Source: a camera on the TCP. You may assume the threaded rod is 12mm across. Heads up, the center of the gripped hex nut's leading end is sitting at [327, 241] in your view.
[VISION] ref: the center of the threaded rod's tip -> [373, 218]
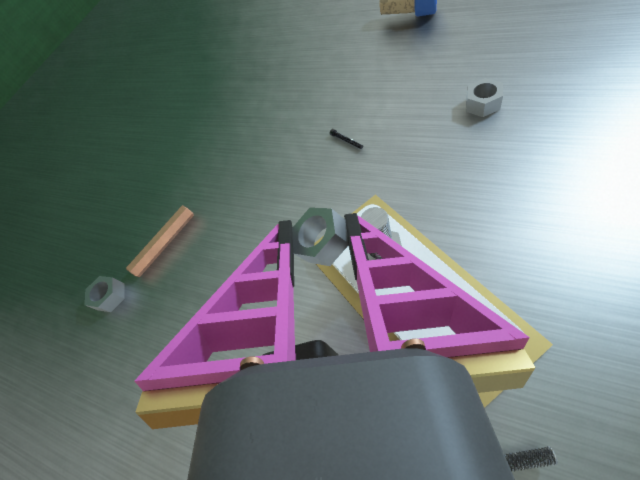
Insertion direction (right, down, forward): [0.25, 0.45, 0.85]
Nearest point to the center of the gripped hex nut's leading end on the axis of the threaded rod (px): [371, 210]
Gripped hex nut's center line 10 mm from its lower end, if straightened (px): [320, 228]
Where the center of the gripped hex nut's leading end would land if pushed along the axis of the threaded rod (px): [330, 248]
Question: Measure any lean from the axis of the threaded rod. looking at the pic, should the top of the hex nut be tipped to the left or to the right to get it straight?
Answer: right
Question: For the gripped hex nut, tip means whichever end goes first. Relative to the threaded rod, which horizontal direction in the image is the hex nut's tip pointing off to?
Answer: Right
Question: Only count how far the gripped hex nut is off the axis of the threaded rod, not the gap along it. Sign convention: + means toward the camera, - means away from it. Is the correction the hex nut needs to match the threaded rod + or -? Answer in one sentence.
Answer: The correction is -.
